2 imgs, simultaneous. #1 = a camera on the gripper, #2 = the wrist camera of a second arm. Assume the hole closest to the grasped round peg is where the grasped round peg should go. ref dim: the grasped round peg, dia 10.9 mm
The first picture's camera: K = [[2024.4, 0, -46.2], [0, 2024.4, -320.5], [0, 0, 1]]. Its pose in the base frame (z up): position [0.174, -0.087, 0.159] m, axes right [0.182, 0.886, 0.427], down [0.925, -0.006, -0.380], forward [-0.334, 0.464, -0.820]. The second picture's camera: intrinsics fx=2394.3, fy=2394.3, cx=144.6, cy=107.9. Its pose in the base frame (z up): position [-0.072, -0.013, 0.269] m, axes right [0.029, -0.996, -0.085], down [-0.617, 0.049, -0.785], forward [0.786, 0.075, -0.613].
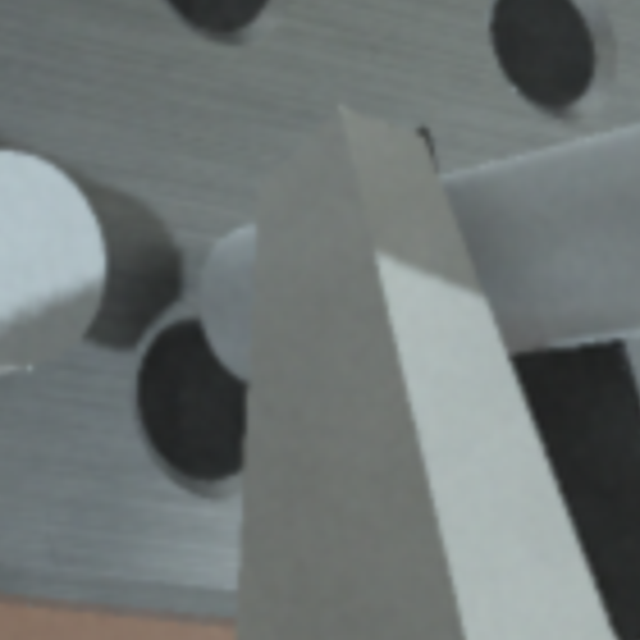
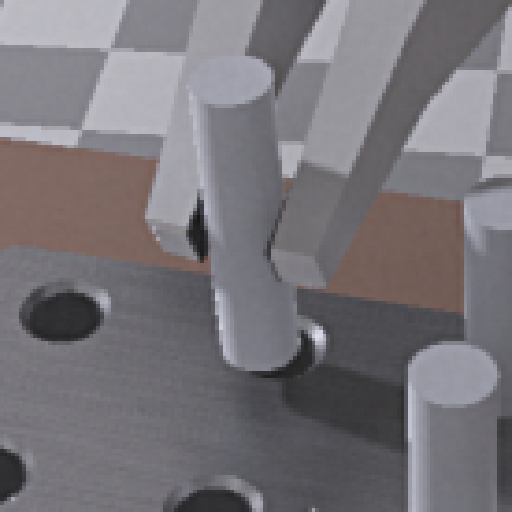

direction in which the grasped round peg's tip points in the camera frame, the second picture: [0.11, 0.79, 0.60]
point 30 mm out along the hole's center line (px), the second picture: (267, 185)
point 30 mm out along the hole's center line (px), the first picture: (485, 350)
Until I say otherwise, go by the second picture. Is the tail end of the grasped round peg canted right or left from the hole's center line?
left
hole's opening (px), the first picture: (213, 396)
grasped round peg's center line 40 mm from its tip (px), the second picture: (234, 119)
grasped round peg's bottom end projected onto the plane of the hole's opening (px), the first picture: (223, 315)
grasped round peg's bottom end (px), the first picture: (264, 306)
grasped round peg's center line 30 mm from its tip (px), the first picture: (564, 245)
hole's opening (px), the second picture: (278, 345)
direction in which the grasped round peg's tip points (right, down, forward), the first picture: [-0.46, 0.37, 0.81]
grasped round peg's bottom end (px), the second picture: (261, 344)
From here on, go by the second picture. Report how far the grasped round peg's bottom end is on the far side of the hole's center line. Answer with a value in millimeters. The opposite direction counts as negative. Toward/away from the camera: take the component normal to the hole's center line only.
-5.1
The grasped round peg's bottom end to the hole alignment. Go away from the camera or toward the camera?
away
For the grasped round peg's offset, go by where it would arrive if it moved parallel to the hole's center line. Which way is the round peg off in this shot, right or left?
It's off to the left.
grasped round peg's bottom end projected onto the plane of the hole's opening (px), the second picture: (263, 371)
